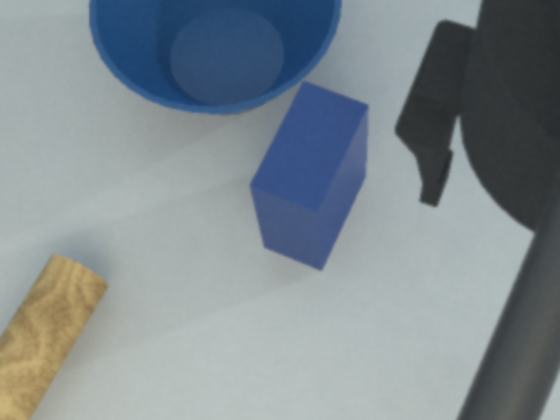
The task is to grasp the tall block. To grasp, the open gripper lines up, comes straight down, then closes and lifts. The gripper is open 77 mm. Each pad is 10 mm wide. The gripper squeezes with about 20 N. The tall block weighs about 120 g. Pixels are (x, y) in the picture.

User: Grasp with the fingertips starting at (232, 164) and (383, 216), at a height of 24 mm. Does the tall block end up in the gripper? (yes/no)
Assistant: yes
